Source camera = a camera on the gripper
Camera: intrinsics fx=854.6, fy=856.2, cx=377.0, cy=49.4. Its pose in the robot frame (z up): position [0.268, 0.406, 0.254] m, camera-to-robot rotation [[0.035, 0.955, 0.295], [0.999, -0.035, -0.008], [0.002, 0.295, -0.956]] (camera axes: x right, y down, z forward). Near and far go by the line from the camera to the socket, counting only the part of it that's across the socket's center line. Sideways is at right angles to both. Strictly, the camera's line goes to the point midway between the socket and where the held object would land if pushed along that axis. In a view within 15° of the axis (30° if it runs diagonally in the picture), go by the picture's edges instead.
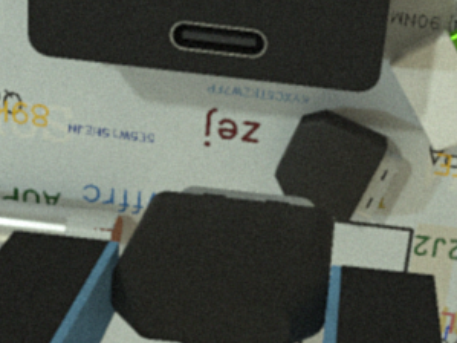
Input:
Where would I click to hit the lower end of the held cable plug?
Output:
[247, 207]

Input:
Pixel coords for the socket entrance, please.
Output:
[218, 39]

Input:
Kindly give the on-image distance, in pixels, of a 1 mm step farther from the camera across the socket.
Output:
3.5

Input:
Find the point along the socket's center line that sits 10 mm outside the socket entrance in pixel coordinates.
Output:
[211, 50]

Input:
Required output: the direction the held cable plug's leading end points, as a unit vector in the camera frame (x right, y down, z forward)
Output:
[0.00, -0.29, 0.96]

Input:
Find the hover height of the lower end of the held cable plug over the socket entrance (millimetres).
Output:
85.1

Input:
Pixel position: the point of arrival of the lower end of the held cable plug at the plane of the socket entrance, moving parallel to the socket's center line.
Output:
[292, 58]

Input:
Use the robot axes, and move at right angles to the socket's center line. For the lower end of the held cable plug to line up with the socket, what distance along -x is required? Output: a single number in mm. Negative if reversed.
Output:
6.1

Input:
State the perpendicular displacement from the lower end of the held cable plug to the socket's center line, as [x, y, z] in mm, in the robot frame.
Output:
[-6.1, -19.4, 0.0]

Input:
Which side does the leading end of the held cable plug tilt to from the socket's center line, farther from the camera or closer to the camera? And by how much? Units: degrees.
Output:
0.0°

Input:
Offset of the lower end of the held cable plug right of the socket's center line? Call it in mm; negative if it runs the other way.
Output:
20.1

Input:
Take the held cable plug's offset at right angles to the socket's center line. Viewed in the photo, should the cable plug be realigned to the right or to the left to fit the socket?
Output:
Left

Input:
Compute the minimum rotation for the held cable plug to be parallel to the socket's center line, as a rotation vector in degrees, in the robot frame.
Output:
[0, 0, 0]

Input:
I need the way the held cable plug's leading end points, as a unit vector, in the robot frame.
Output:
[0.00, 0.00, -1.00]

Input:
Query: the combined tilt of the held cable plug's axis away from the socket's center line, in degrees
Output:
0.0
